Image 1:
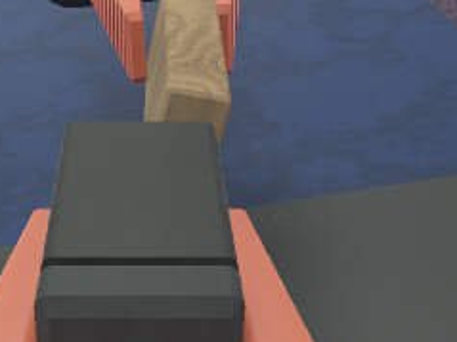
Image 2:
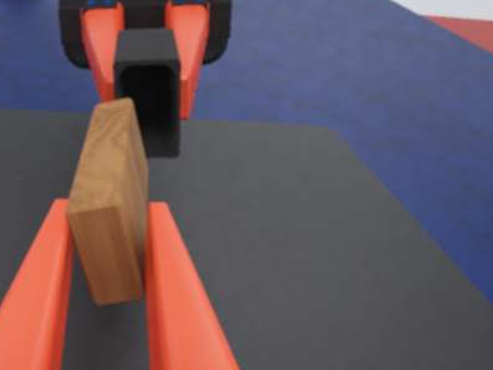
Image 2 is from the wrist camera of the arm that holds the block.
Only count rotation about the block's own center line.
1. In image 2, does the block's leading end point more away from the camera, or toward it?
away

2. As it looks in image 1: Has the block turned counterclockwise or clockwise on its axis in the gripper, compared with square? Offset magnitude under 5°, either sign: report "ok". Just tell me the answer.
clockwise

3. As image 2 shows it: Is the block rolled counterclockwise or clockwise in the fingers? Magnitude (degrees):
counterclockwise, 15°

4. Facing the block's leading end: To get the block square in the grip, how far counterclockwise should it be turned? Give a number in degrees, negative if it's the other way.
15

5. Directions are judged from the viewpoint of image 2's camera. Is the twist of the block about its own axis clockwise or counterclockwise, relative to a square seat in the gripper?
counterclockwise
